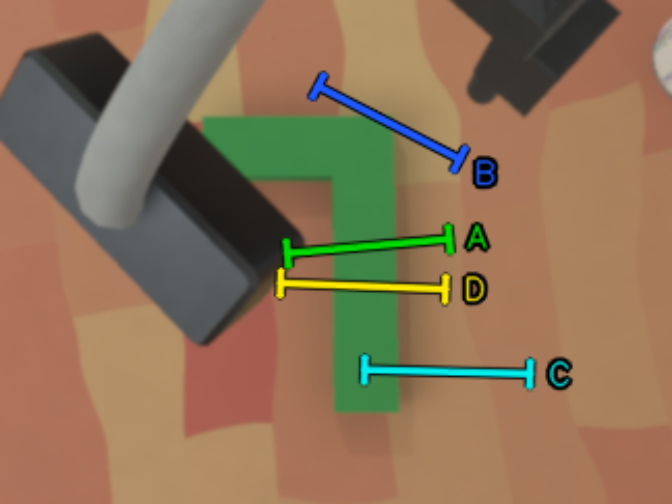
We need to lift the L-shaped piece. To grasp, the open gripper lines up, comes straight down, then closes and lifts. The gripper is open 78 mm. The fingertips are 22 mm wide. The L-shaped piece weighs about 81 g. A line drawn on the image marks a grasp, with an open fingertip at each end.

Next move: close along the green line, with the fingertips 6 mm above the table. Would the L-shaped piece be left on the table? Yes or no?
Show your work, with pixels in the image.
Open fingertips: (287, 253) and (449, 239)
Way in: clear.
The fingers overlap it by 10 mm from their tips.
Width at the pads: 30 mm
Once gripped, the pads press on it head-on.
Weight: about 81 g
Center of mass: (333, 225), 18 mm horizontally from the middle of where it's gripped
The pads can hold that.
Answer: No
